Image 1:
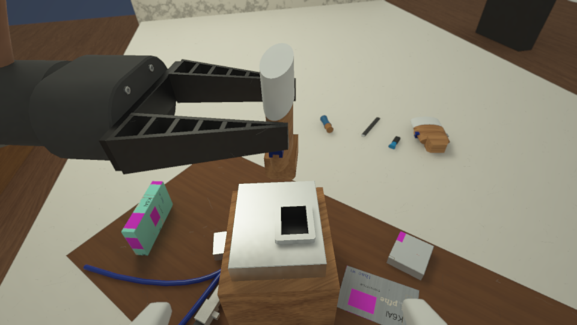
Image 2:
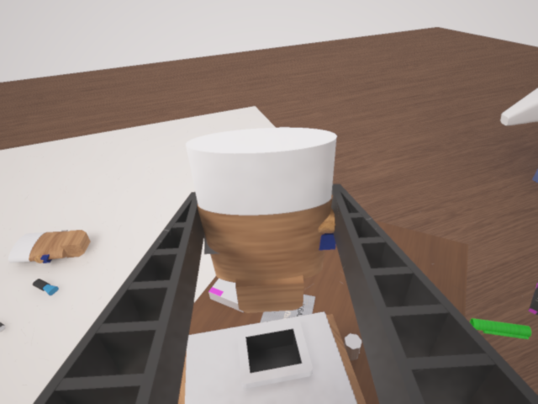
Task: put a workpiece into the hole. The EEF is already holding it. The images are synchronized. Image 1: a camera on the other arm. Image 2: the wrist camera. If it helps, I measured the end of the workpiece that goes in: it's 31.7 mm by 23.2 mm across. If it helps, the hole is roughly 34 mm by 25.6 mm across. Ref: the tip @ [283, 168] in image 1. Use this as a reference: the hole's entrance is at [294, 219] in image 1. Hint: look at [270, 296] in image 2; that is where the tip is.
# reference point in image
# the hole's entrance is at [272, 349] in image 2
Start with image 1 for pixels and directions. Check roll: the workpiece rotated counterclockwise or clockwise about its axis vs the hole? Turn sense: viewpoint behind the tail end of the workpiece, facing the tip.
clockwise
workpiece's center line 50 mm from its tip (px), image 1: [280, 116]
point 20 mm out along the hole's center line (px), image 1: [293, 205]
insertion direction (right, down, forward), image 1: [0.03, 0.76, 0.65]
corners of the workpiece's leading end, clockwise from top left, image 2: [247, 284], [292, 282], [295, 310], [246, 313]
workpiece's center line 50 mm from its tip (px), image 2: [266, 225]
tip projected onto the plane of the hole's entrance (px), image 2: [274, 361]
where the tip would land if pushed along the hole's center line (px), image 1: [285, 219]

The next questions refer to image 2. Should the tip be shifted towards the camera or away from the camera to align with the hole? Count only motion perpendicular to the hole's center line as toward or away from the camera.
away

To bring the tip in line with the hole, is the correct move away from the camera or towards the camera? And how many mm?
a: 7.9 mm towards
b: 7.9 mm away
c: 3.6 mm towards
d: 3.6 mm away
b
